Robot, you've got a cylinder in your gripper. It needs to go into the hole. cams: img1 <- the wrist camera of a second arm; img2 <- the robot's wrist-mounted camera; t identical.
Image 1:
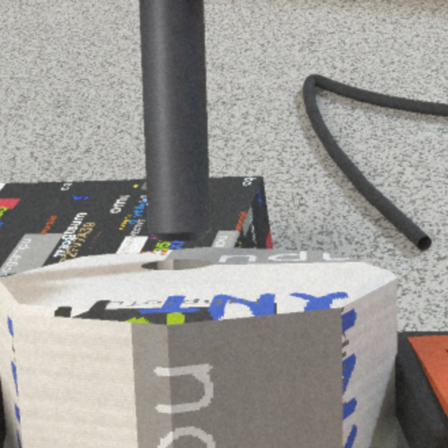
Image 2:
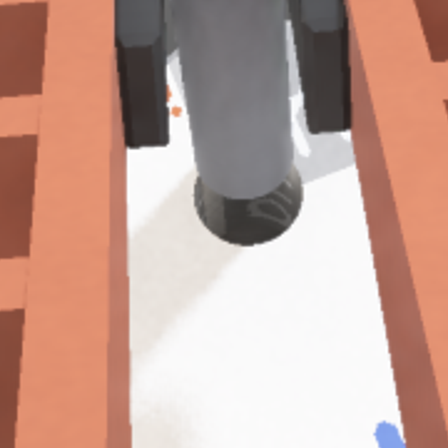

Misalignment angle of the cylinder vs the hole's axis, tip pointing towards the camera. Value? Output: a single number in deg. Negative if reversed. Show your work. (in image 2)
Tip at [244, 160]
20 mm back along its center line: [229, 18]
If it were straight, that would be at [235, 34]
The difference has a component of 16.9 px farther from the camera
At about 14.15 px/mm, that's 16.9 / 14.15 = 1.2 mm
Its tail end leans asin(1.2 / 20) = 3° that way, so its tip points closer to the camera
Answer: +3
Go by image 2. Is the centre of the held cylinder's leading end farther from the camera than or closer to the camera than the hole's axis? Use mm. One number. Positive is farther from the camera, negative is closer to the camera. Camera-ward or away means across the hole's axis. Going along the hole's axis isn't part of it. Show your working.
Image 2: tip at [244, 160], hole at [248, 193]
Image 1: tip at [179, 239], hole at [176, 264]
Let g be the gap along the axis, d the offset away from image 2's camera, and s the offset to the right in image 2
s ≈ -0.1 mm
In image 2 it looks 2.4 mm out along the axis: 0.38 g + 0.93 d = 2.4
In image 1 it looks 2.8 mm out along the axis: 0.99 g + 0.14 d - 0.06 s = 2.8
Solving: g = 2.6 mm, d = 1.5 mm
Answer: +1.5
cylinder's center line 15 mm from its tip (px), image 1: [175, 103]
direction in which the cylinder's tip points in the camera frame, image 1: [0.02, 0.99, 0.17]
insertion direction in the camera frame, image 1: [0.03, 0.97, 0.23]
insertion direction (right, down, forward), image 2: [0.00, 0.53, 0.85]
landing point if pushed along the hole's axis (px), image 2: [245, 174]
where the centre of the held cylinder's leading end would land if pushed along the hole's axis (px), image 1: [180, 262]
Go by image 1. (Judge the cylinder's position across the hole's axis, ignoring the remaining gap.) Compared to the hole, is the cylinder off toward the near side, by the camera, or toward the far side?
Toward the far side, 1.4 mm.
